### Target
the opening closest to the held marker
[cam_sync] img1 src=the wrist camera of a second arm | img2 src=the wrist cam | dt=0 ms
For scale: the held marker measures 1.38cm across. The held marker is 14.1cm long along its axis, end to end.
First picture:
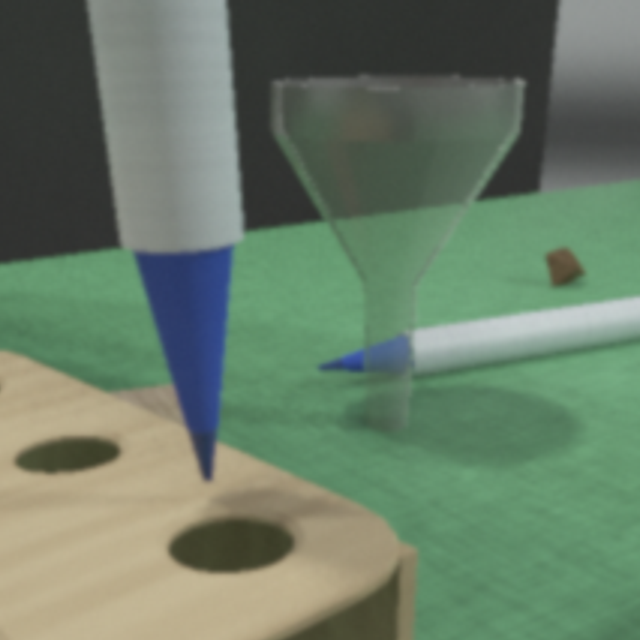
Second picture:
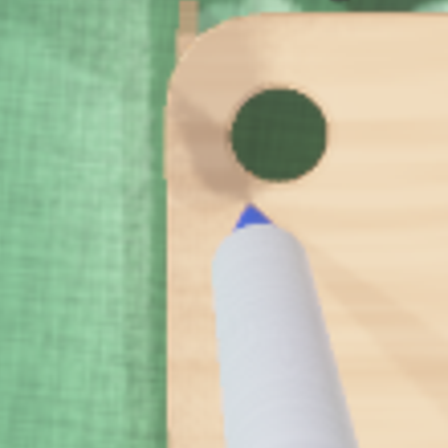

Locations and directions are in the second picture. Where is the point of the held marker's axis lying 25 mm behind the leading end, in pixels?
[258, 259]
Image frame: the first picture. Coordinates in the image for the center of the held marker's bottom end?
[208, 480]
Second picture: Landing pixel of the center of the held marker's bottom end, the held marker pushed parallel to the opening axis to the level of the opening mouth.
[249, 202]
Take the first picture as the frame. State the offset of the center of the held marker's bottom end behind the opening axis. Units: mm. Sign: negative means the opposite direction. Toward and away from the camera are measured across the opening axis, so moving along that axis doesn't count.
+12
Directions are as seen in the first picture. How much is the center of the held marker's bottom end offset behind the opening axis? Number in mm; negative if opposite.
+12
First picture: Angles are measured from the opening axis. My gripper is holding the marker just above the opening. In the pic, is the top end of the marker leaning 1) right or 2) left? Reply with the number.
2
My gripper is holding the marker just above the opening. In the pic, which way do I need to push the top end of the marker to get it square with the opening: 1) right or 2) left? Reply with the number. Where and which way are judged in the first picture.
1
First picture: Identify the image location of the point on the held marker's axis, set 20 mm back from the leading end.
[191, 325]
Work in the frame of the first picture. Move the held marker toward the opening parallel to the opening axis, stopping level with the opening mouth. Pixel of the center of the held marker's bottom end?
[209, 498]
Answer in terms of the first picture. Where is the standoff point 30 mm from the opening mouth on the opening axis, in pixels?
[214, 282]
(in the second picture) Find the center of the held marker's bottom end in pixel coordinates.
[249, 206]
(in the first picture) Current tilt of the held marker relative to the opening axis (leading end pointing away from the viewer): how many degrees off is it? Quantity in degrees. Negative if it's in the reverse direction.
-1
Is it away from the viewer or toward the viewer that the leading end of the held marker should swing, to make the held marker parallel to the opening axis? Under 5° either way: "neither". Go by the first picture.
neither
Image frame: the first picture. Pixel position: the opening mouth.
[231, 537]
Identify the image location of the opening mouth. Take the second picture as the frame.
[280, 137]
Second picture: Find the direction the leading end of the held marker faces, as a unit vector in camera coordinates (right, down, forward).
[-0.02, -0.33, 0.94]
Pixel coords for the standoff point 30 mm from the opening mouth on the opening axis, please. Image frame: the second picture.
[292, 187]
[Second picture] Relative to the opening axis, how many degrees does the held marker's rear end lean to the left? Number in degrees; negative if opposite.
-1
